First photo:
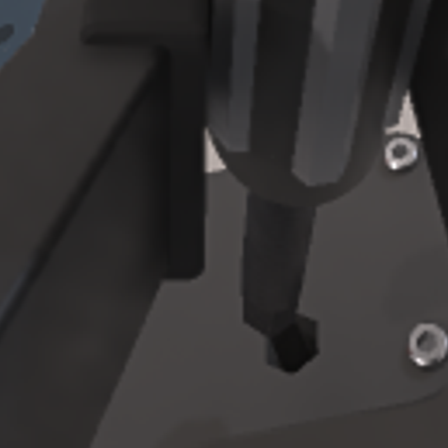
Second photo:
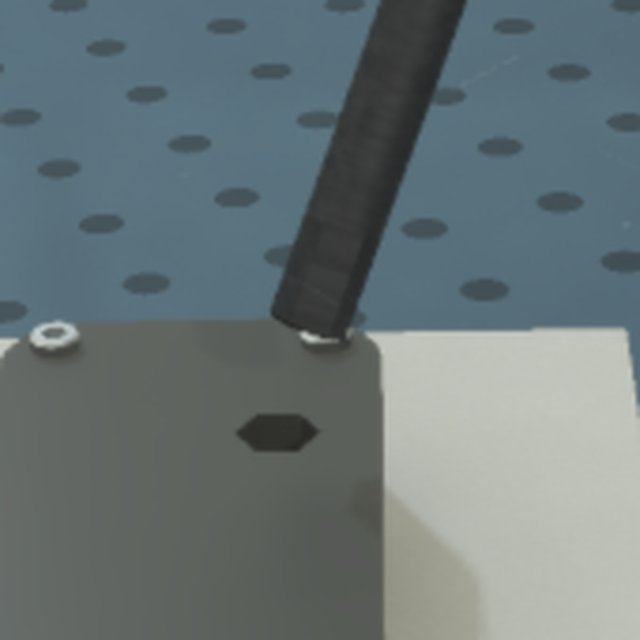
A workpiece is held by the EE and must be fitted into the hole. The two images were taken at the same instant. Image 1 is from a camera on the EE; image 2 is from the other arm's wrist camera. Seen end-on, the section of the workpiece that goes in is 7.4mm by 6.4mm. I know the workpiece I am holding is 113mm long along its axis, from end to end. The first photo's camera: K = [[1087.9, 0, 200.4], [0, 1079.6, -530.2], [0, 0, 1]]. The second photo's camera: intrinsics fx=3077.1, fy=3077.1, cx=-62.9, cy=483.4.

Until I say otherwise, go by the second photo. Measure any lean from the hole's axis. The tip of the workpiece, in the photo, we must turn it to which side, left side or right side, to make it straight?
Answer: right
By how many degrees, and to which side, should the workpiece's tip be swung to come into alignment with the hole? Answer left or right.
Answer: 21 degrees, right
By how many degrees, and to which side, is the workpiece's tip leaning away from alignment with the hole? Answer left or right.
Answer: 21 degrees, left
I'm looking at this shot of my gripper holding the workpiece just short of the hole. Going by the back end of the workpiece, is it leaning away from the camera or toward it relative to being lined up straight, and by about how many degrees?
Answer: Away from the camera, 20°
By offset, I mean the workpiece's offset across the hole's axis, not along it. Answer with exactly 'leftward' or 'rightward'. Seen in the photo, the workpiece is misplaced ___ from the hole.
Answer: rightward
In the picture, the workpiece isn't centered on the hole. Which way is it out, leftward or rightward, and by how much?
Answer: Rightward, 2.9 mm
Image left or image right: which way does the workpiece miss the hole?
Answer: Image right
